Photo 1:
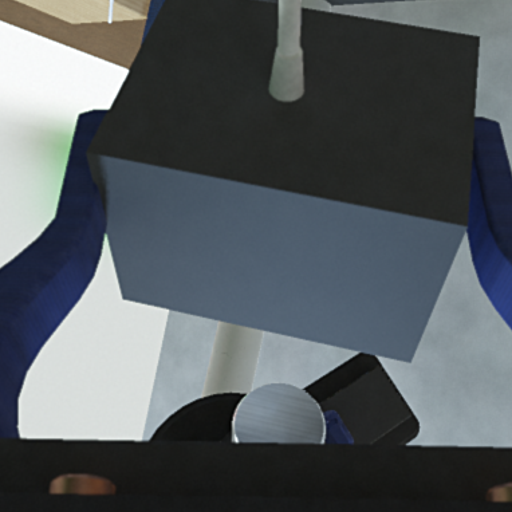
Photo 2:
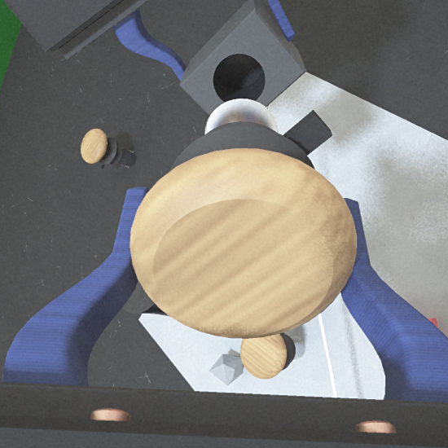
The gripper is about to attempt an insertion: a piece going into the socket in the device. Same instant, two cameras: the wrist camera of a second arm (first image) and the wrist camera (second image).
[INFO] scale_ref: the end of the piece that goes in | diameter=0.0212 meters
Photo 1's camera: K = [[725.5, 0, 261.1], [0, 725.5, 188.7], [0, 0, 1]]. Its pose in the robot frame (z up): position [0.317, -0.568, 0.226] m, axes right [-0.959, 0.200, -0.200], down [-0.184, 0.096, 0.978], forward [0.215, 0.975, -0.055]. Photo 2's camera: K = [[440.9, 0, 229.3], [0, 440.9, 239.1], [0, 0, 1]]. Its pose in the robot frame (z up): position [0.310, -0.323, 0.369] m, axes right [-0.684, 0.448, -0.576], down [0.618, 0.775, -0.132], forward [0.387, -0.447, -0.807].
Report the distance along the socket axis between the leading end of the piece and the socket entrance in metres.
0.0654 m

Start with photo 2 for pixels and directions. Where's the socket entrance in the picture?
x=239, y=81

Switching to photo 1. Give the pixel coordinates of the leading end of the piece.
x=279, y=425

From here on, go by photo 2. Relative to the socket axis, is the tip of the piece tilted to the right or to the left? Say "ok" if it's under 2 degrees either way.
ok

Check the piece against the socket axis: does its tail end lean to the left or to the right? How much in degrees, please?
0 degrees

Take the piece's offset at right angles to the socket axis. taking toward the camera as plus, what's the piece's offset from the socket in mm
+5.2 mm

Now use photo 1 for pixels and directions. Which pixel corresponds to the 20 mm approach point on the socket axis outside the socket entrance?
x=271, y=307

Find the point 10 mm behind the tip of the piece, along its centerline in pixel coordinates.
x=277, y=441

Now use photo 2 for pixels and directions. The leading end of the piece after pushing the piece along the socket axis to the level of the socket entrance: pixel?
x=240, y=68

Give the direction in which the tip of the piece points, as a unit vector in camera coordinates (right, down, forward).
[0.02, -0.59, 0.80]

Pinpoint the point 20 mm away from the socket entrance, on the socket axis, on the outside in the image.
x=239, y=97

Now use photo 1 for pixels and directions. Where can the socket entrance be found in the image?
x=275, y=244

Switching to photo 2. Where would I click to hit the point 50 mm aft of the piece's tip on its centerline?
x=242, y=234

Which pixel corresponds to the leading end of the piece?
x=241, y=133

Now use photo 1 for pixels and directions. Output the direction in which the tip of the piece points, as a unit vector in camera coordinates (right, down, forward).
[0.02, -0.63, -0.77]

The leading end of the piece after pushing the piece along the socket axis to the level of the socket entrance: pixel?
x=297, y=266

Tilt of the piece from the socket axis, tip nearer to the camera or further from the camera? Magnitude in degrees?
0 degrees

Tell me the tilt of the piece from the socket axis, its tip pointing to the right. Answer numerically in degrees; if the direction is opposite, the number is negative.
0
